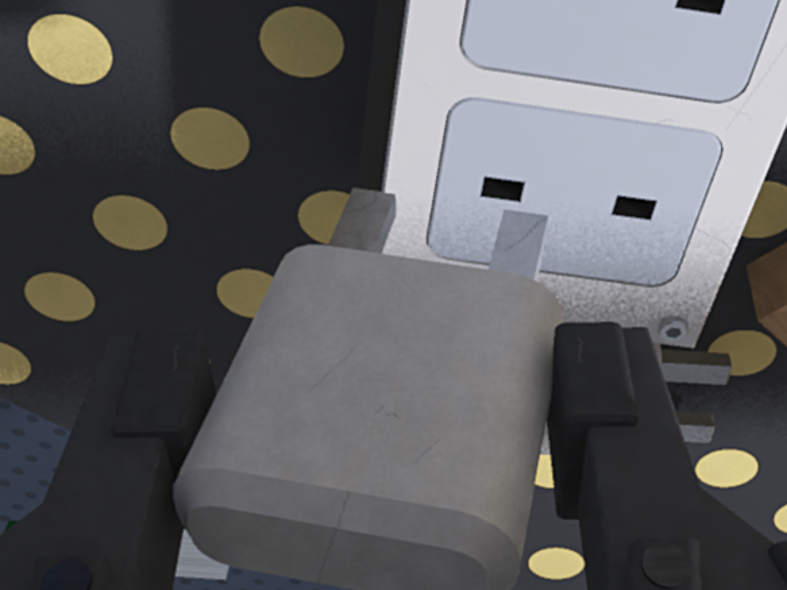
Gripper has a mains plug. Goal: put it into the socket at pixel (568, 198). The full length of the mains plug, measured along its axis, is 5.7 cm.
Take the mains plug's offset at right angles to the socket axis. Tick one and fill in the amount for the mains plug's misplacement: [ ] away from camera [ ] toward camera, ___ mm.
Toward camera, 14.3 mm

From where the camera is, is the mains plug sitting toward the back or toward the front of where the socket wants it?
front

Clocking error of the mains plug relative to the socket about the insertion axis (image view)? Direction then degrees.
CCW 8 deg

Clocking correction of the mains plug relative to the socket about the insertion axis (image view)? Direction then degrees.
CW 8 deg

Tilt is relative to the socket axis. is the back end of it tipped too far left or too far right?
left

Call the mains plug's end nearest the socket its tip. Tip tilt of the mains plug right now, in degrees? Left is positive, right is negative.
-9°

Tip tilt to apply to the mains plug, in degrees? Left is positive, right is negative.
+9°

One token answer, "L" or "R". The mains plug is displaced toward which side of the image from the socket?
L
